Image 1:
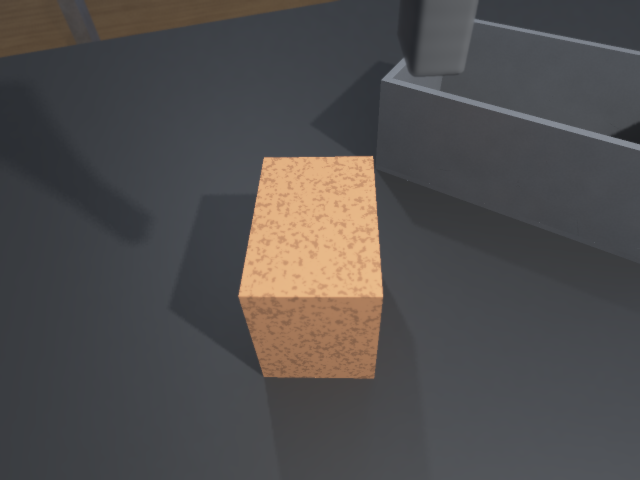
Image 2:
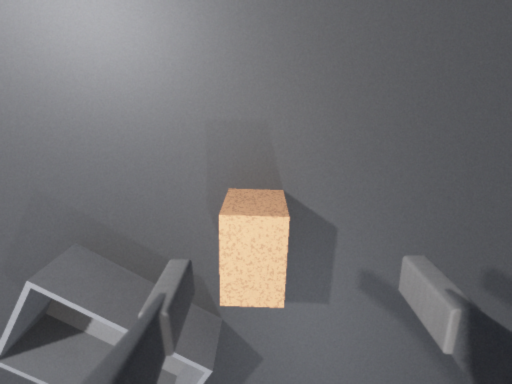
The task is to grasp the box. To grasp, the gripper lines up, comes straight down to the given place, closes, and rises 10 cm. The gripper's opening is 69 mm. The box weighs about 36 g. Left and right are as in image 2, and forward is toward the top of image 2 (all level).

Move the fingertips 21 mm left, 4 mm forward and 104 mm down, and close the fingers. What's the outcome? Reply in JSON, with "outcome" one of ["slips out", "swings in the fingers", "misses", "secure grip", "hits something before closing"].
{"outcome": "misses"}

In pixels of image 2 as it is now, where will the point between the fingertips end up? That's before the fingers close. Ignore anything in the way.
(247, 181)
